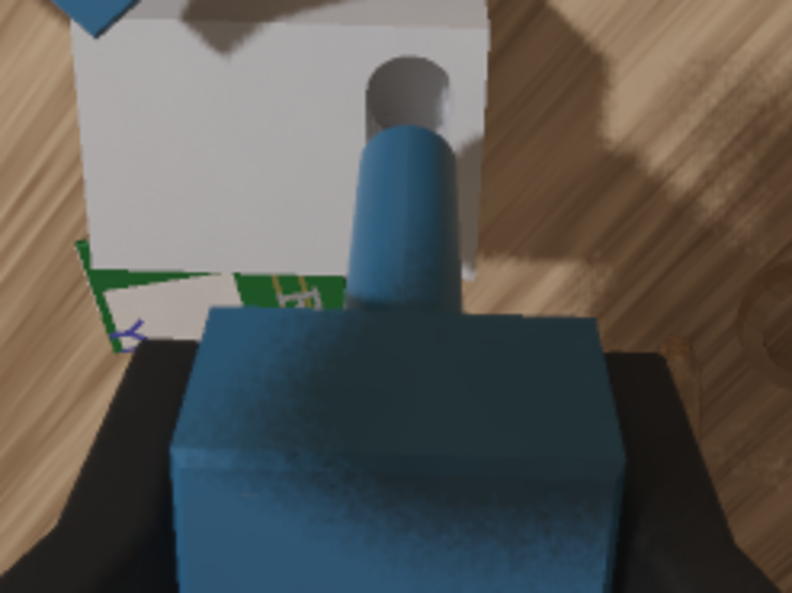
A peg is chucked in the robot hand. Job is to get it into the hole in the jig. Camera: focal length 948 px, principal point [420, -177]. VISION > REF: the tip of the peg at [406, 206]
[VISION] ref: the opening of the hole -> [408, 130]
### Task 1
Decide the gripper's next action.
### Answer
It's lined up and straight, so slide it straight in.

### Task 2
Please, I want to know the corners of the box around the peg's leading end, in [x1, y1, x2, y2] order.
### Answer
[358, 126, 456, 282]

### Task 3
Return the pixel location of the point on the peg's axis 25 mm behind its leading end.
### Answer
[402, 344]

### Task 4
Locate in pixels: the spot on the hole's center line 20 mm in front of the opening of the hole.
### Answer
[406, 212]

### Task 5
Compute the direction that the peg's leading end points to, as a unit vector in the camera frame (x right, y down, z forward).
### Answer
[0.01, -0.29, 0.96]

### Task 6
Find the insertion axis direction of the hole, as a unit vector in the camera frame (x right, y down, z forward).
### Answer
[0.01, -0.29, 0.96]

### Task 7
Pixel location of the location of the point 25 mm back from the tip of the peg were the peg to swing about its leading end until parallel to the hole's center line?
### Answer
[402, 345]

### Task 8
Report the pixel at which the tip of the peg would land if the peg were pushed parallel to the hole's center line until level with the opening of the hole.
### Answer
[408, 130]

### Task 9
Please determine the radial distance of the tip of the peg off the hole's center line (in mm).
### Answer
0.1
